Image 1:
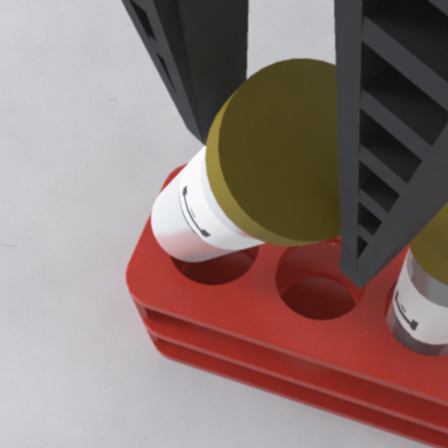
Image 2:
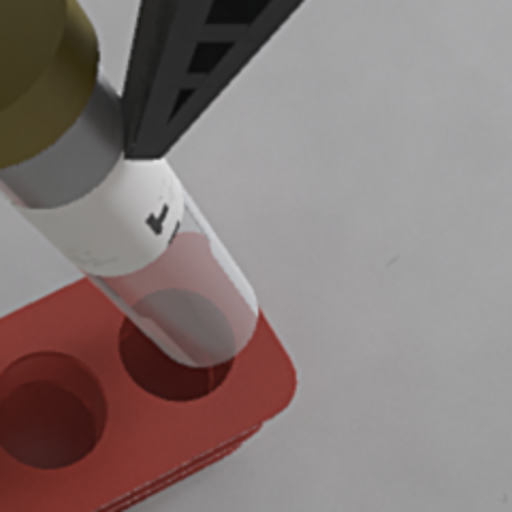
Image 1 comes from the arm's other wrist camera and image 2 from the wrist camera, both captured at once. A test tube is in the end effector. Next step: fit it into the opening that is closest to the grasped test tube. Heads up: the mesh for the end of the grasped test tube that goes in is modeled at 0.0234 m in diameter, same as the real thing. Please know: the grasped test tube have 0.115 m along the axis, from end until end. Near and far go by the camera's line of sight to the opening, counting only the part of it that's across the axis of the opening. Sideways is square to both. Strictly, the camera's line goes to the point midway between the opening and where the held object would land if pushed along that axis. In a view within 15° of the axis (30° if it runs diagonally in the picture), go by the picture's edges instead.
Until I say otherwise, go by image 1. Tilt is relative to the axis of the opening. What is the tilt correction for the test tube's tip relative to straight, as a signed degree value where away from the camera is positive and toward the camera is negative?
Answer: -23.1°
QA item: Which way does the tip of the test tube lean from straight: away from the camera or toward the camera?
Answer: The tip leans 23.1° away from the camera.
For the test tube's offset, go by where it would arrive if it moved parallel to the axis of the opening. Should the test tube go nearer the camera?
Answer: Yes
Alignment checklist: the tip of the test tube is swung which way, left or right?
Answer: left
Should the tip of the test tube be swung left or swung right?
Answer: It should be swung right.
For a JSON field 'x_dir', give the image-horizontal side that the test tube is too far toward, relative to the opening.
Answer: left
